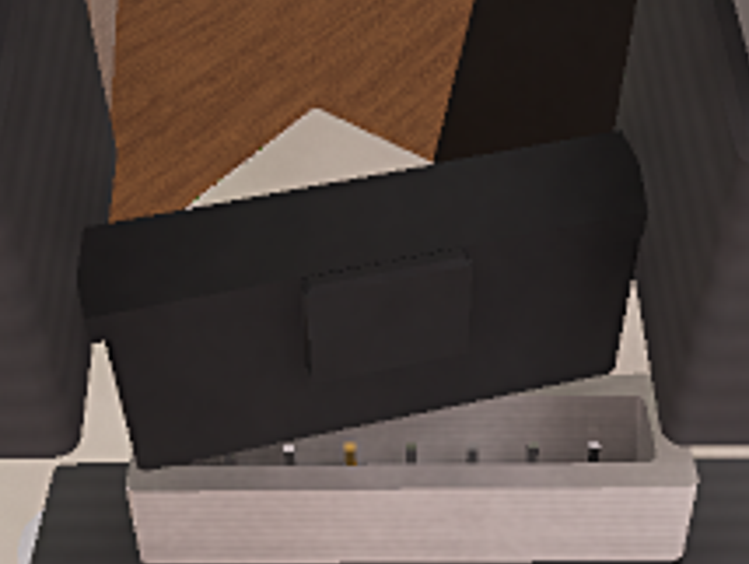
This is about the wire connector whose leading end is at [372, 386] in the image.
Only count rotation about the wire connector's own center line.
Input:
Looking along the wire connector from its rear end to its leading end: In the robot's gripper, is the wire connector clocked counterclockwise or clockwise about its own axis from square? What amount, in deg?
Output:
14° counterclockwise

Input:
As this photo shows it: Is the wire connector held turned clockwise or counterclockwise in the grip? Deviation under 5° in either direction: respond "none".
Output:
Counterclockwise

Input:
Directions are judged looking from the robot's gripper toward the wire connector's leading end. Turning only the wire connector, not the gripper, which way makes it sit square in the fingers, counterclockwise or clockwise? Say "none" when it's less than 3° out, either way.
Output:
Clockwise
